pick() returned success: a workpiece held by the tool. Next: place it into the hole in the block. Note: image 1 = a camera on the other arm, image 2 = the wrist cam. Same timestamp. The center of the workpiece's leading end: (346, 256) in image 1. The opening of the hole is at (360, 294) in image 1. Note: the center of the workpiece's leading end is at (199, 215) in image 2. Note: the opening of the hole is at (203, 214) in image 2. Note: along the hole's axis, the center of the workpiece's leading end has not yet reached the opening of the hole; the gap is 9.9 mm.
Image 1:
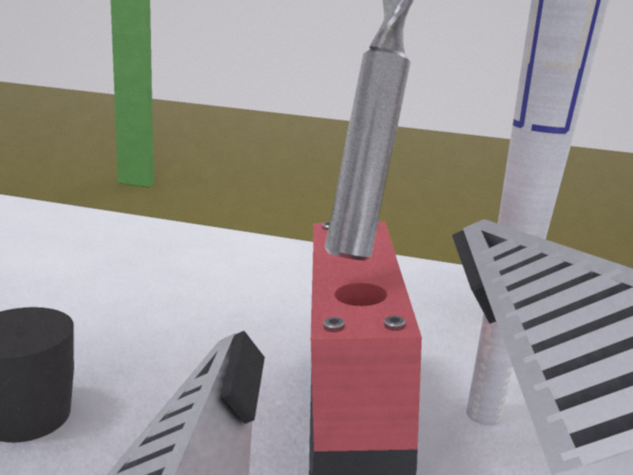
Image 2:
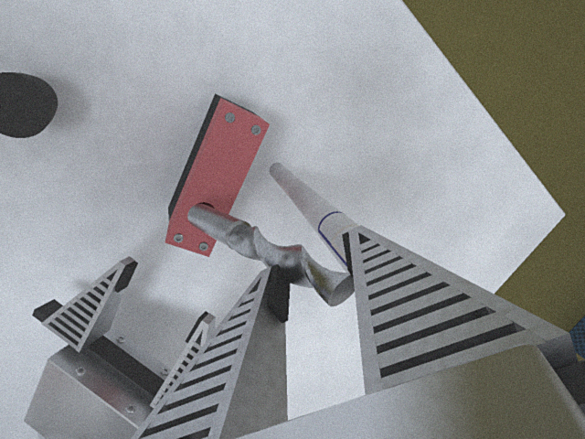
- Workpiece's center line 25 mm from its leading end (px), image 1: (366, 161)
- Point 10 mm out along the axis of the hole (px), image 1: (360, 258)
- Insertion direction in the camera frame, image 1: [0.03, 0.94, 0.35]
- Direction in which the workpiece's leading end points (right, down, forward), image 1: [-0.19, 0.98, 0.07]
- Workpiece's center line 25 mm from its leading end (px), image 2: (216, 224)
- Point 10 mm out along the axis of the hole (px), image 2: (203, 221)
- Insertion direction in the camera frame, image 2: [-0.22, -0.36, 0.91]
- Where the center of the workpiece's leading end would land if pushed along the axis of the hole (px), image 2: (199, 208)
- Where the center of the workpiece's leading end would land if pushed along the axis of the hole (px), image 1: (347, 291)
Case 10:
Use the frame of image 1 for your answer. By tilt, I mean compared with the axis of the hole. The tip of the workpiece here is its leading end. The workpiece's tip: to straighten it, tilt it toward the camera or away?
Away, by 17°.
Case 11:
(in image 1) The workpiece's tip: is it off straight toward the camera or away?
Toward, by 17°.
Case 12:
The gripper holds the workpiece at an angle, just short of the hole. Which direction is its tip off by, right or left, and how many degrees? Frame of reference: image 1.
Left, 12 degrees
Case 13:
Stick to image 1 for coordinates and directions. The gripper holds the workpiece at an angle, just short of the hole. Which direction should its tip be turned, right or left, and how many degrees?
Right, 12 degrees
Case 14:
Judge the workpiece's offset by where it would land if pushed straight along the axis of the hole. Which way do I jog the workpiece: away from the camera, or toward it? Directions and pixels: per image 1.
toward
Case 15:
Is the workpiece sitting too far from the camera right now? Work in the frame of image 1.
Yes
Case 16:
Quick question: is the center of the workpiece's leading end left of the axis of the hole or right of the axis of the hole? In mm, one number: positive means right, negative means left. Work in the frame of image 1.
-4
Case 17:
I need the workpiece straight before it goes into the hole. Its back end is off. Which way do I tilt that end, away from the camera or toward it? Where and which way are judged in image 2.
Away from the camera.
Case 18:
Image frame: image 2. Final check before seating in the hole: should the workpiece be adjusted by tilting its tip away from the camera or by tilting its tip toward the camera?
It should be adjusted by tilting its tip 11° toward the camera.
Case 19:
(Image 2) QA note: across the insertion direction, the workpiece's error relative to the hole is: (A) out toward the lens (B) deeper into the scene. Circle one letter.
A
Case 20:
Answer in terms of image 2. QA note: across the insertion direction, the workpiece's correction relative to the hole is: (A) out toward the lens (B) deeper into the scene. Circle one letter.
B
